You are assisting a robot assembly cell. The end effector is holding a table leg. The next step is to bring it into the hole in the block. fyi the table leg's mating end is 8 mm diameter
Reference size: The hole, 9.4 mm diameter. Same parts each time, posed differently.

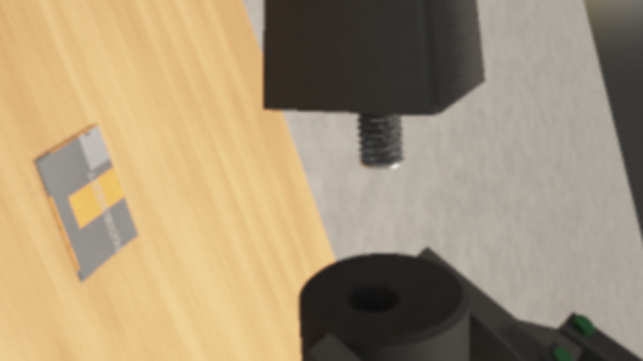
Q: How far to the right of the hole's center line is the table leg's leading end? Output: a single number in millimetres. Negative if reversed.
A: 2

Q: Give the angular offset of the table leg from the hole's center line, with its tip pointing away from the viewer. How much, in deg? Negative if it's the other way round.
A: -7.8

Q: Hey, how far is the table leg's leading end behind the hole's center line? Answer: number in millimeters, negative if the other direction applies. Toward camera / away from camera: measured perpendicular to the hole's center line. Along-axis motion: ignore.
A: -4

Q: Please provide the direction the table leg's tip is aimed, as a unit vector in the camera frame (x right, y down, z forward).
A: [0.06, 0.98, 0.18]

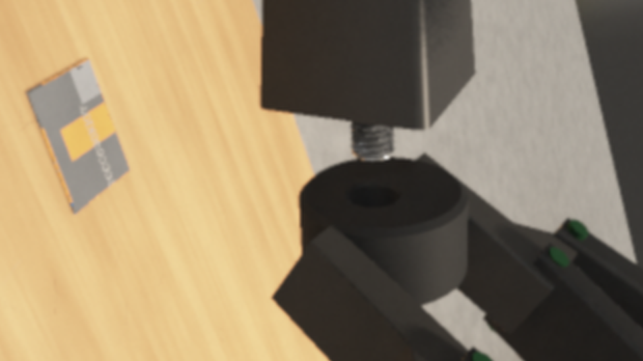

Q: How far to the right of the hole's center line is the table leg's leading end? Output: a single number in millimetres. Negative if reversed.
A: 0

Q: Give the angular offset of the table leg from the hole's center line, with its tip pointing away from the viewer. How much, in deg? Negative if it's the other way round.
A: 0.0

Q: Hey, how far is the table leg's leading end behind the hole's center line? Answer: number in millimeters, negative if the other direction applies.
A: -4

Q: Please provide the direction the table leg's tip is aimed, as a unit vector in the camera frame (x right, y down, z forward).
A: [0.04, 0.94, 0.35]

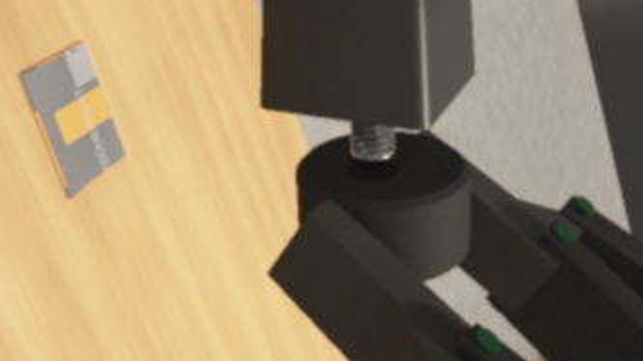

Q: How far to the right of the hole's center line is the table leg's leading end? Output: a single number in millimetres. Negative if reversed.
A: 0

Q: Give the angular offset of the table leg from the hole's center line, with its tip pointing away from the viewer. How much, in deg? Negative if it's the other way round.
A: 0.0

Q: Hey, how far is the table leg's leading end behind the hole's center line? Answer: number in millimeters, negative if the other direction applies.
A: 0

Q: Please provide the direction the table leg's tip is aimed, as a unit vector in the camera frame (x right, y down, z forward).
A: [0.04, 0.93, 0.35]

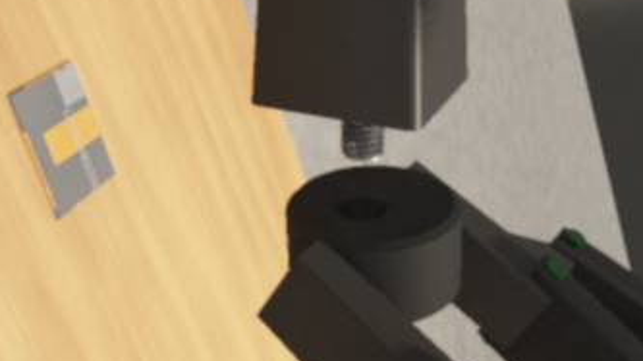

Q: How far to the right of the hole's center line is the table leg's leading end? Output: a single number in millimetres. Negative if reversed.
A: 0

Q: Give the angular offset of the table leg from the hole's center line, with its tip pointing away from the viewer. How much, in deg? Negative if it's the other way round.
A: -1.0

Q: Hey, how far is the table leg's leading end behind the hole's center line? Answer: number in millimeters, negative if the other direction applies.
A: 3

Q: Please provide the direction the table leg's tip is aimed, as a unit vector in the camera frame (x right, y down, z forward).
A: [0.00, 0.94, 0.34]

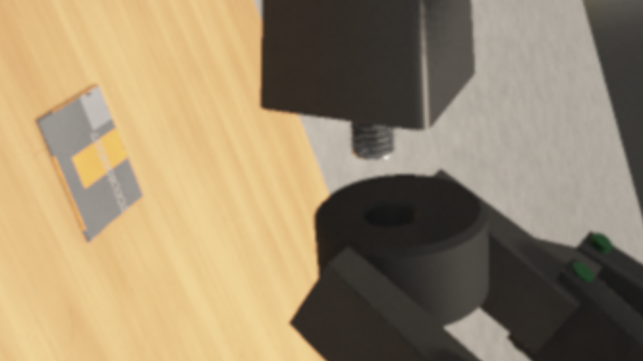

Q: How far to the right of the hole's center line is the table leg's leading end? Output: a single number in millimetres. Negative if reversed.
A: -3

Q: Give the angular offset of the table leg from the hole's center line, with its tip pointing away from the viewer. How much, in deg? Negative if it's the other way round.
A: 1.4

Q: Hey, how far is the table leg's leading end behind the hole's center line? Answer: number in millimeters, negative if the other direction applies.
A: 1

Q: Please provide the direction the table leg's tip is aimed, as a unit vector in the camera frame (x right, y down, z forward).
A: [0.04, 0.93, 0.35]
